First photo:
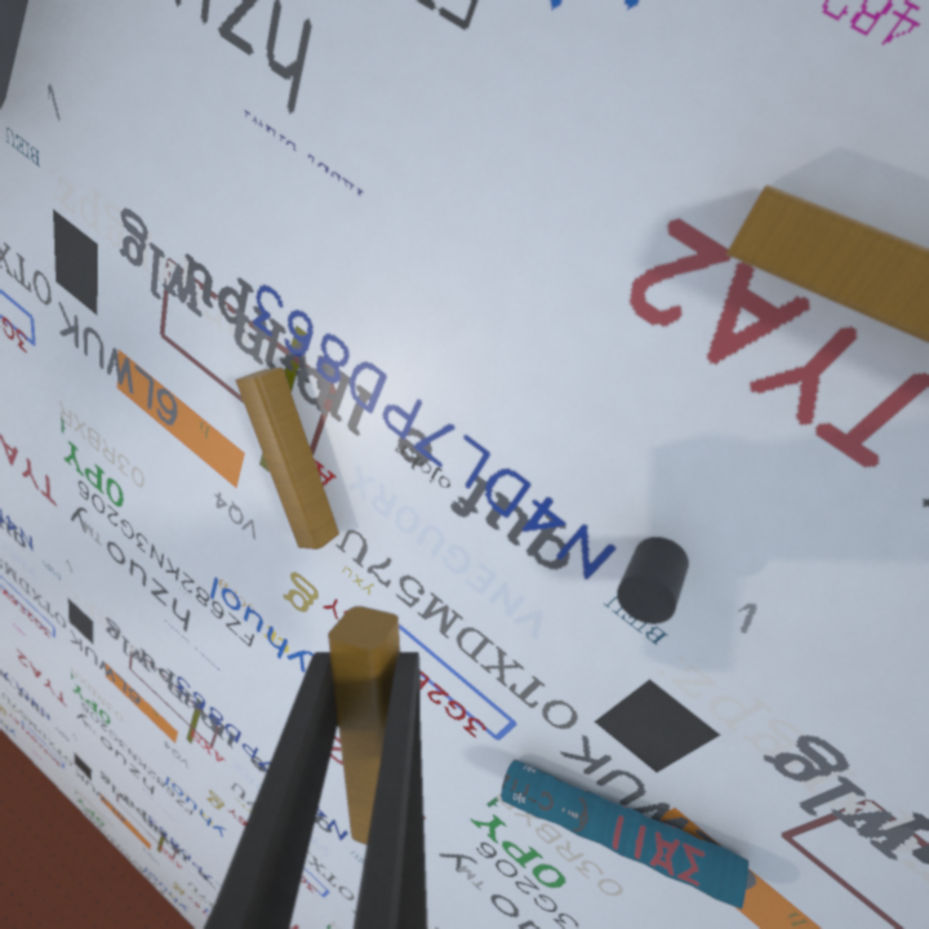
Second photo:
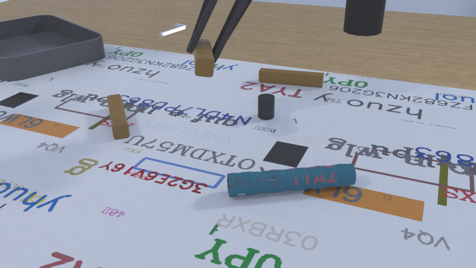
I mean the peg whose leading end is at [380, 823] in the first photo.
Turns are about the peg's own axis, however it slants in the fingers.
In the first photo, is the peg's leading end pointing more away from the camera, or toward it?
away
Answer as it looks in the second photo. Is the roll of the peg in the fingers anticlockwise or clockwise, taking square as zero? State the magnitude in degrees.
19.8° anticlockwise
